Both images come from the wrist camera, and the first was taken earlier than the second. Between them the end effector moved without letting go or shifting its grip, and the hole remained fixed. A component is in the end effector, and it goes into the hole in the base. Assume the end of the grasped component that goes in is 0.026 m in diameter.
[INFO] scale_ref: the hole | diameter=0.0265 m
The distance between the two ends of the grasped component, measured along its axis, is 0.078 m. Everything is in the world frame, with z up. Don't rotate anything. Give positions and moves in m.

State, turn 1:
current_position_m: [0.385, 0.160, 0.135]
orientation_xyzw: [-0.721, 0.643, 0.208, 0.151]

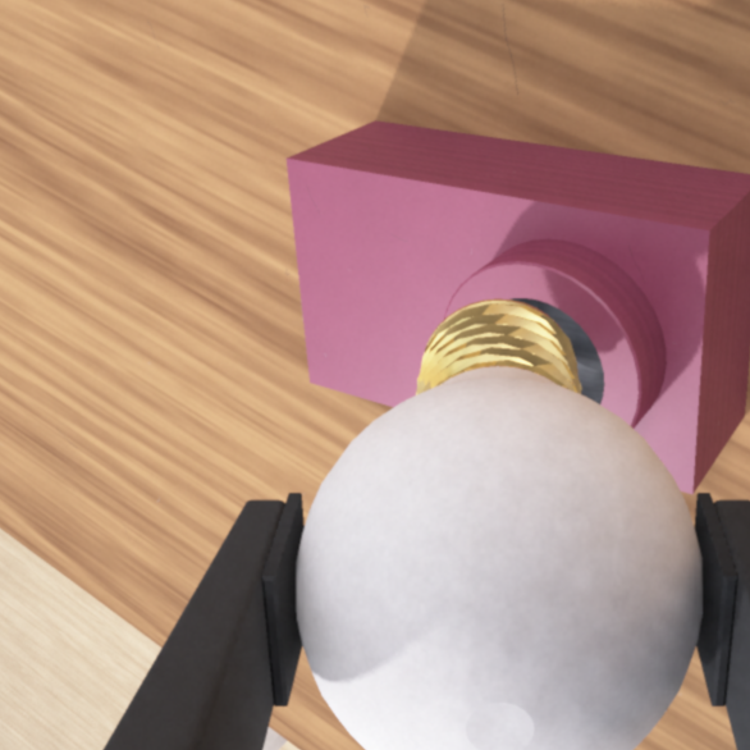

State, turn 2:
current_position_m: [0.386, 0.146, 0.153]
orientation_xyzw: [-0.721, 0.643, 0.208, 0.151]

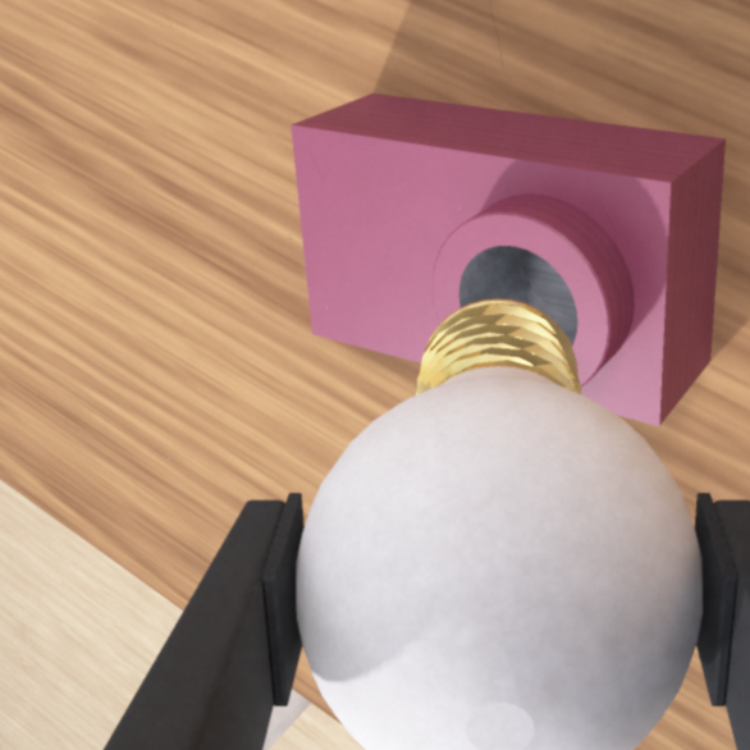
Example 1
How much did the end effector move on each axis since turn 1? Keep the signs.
[0.001, -0.014, 0.018]
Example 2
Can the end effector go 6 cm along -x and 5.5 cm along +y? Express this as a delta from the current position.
[-0.060, 0.055, 0.000]
